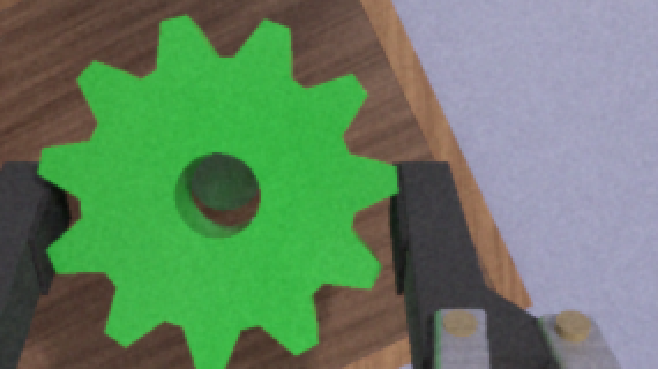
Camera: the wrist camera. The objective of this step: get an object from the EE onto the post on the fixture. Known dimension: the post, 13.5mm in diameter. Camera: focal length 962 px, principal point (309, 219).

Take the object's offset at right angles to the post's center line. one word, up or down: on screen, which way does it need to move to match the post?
up

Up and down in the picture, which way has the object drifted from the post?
Down

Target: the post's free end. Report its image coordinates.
(224, 173)

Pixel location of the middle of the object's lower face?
(229, 188)

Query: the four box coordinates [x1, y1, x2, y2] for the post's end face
[188, 137, 261, 210]

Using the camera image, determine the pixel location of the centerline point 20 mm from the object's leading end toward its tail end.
(219, 194)

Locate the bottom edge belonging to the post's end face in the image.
(225, 210)

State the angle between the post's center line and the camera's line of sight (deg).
5°

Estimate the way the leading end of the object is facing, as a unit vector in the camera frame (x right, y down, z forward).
[0.00, -0.09, 1.00]

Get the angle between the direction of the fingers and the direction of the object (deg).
35°

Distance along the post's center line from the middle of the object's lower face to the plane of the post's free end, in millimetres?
Can't tell exactly from nearly end-on: probably 0 to 17 mm. A look from the side would settle it.

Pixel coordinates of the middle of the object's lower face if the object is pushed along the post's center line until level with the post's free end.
(229, 187)
